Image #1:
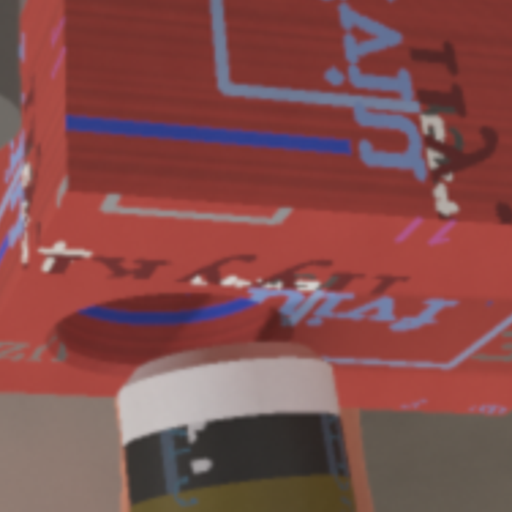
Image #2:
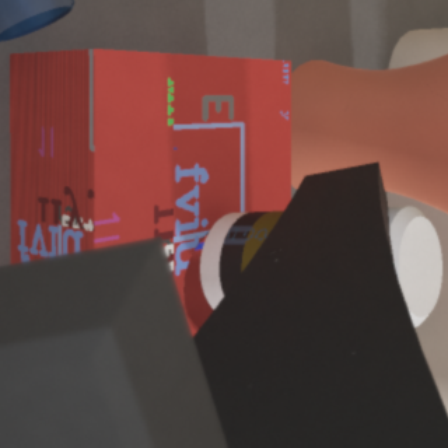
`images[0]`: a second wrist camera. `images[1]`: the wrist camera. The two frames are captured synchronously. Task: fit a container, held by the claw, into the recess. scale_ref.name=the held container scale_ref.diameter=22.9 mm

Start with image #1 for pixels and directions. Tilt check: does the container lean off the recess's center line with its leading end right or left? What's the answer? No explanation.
Left
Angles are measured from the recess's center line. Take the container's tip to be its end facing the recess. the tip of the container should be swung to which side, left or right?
right
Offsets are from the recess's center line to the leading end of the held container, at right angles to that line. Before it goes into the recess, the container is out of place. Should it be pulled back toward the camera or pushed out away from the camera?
Pushed out
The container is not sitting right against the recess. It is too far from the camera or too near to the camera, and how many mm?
Too near to the camera, by 1.9 mm.
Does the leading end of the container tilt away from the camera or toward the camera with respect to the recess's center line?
Toward
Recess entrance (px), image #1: (169, 338)
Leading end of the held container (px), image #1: (221, 362)
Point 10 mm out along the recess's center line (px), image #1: (174, 433)
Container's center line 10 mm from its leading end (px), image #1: (236, 463)
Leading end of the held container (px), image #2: (229, 264)
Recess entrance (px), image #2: (229, 279)
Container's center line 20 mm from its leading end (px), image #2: (303, 265)
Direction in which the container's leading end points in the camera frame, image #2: [-0.86, 0.09, 0.50]
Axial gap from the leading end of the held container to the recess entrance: 3.6 mm
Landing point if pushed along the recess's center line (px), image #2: (217, 262)
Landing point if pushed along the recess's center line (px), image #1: (219, 329)
